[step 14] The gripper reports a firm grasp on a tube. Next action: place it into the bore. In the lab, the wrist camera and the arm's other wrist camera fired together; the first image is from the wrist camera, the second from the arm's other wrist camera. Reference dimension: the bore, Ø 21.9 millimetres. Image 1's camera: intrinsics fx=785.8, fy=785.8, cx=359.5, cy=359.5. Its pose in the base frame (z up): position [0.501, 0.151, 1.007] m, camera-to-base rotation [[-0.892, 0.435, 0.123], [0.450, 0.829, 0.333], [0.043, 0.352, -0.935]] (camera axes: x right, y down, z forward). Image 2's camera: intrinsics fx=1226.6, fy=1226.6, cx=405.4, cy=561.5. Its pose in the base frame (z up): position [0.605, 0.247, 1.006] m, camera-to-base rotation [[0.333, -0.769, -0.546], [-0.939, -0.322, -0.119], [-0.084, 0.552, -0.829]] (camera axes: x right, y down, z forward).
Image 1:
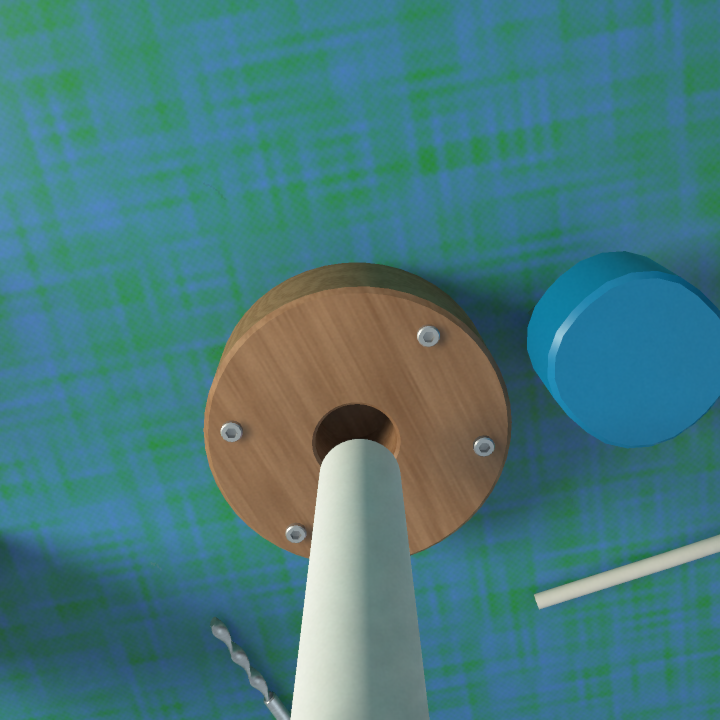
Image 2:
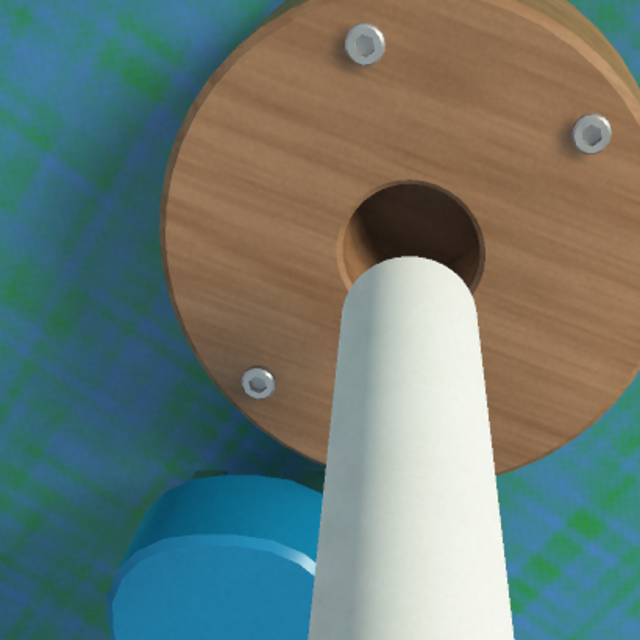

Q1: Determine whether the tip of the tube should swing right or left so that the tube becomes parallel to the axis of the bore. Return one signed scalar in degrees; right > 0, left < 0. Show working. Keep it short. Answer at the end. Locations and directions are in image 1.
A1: Tip at [359, 476]
50 mm back along its center line: [359, 595]
If it were straight, that would be at [371, 613]
The difference has a component of 10.3 px left
At about 5.61 px/mm, that's 10.3 / 5.61 = 1.8 mm
Its rear end leans asin(1.8 / 50) = 2° that way, so its tip points right
=> -2

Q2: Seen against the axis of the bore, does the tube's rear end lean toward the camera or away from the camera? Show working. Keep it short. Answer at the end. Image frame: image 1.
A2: Tip at [359, 476]
50 mm back along its center line: [359, 595]
If it were straight, that would be at [371, 613]
The difference has a component of 18.5 px toward the camera
At about 4.62 px/mm, that's 18.5 / 4.62 = 4.0 mm
Its rear end leans asin(4.0 / 50) = 5° that way, so its tip points away from the camera
=> Toward

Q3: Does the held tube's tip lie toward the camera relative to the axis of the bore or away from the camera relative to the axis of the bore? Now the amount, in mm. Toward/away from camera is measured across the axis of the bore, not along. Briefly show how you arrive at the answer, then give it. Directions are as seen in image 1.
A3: Image 1: tip at [359, 476], bore at [356, 442]
Image 2: tip at [409, 321], bore at [410, 255]
Let g be the gap along the axis, d the offset away from image 1's camera, and s the offset to the right in image 1
s ≈ 0.2 mm
In image 1 it looks 8.0 mm out along the axis: 0.45 g + 0.89 d = 8.0
In image 2 it looks 9.0 mm out along the axis: 0.34 g - 0.46 d + 0.82 s = 9.0
Solving: g = 22.7 mm, d = -2.5 mm
=> Toward, 2.5 mm
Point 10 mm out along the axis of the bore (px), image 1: [357, 460]
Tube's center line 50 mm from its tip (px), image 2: [410, 510]
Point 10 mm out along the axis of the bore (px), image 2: [405, 277]
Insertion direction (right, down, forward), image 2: [0.08, -0.55, 0.83]
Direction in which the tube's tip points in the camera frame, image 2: [0.00, -0.58, 0.82]
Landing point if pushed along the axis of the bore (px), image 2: [420, 265]
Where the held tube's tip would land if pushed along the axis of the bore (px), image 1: [356, 434]

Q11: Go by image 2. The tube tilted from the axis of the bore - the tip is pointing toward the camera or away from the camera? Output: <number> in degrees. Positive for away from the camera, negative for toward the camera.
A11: 0

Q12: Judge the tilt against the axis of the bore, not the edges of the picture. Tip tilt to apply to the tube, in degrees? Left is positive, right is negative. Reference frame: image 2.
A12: -5°
